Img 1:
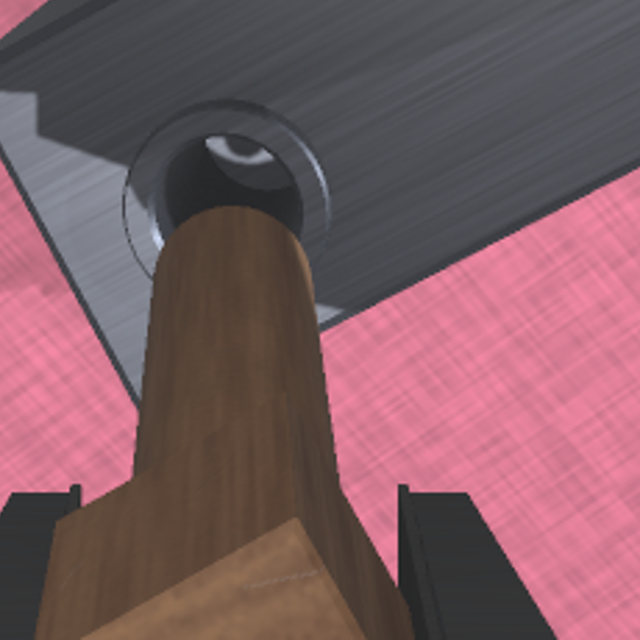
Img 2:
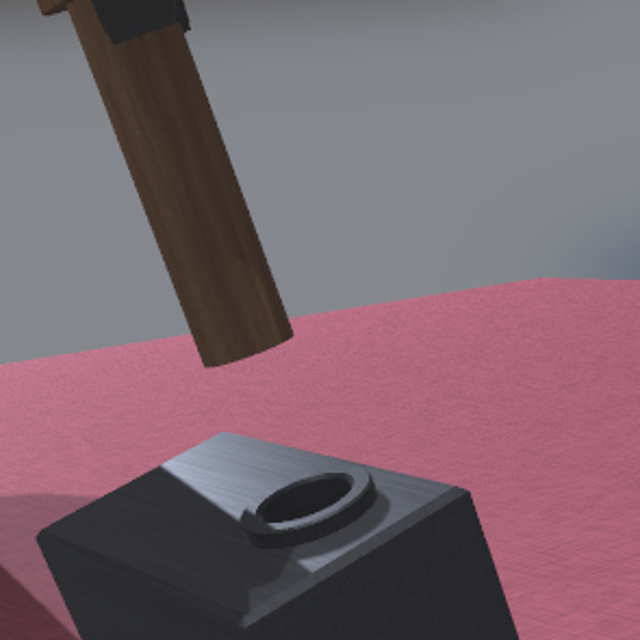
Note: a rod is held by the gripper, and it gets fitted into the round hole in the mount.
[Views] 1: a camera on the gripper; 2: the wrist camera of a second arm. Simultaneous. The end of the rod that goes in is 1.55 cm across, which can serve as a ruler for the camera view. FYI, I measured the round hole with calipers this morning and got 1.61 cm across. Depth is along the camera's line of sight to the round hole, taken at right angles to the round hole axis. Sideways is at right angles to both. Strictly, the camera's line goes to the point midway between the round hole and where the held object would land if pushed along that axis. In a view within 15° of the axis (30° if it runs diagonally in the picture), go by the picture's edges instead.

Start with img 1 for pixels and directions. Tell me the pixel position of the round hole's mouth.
(225, 211)
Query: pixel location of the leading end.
(232, 285)
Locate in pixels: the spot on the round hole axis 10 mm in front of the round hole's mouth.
(211, 238)
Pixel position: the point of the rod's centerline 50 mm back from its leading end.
(235, 509)
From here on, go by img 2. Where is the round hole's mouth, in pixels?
(304, 497)
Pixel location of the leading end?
(249, 350)
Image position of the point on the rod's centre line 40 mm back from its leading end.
(159, 110)
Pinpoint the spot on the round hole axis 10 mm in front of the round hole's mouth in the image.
(284, 443)
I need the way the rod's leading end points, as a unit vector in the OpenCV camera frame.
[0.32, 0.91, 0.24]
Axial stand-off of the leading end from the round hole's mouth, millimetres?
25.5 mm
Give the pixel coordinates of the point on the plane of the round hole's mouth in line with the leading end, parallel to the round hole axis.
(301, 488)
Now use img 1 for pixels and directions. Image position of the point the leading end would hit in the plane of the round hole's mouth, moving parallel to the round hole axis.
(263, 210)
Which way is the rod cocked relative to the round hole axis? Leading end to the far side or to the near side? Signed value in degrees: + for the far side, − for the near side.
3.6
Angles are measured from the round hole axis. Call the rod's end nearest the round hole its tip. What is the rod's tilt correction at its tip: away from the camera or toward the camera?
The tip needs 3.6° toward the camera.
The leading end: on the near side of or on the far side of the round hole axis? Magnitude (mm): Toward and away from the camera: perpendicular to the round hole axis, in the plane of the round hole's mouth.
Near side, 2.0 mm
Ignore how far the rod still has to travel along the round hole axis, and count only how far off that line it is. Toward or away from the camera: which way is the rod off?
Toward the camera
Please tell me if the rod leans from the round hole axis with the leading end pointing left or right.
Left
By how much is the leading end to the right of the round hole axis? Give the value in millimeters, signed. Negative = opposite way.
3.8
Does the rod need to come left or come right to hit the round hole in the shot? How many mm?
Left, 3.8 mm
